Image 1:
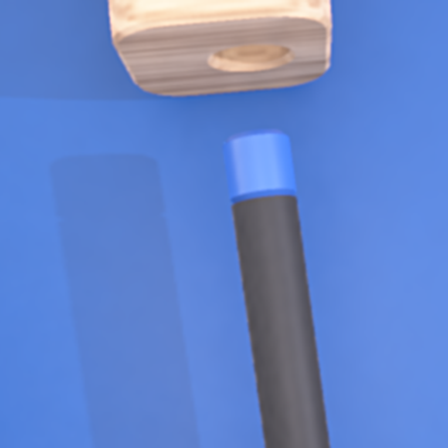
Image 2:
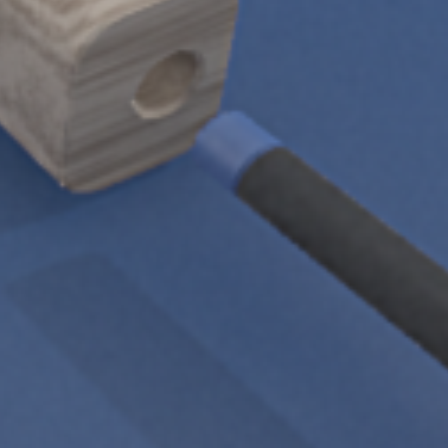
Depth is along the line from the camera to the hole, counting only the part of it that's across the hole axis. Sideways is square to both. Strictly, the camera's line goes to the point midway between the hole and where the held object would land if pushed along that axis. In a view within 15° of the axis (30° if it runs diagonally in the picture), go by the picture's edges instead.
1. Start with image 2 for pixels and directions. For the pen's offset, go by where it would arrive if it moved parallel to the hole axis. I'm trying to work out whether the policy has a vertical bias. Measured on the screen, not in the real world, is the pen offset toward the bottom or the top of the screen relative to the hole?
Bottom
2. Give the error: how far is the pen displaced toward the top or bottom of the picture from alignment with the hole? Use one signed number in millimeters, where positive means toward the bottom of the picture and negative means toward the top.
+1.5 mm
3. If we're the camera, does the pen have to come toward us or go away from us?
toward us
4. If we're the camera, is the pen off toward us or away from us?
away from us
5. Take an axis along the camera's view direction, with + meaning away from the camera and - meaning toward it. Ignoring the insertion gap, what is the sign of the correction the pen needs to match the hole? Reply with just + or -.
-
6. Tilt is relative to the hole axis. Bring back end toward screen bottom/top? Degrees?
Toward screen bottom, 2°
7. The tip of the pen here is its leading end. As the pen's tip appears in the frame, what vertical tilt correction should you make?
Tip tilted up
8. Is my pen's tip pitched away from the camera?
No.
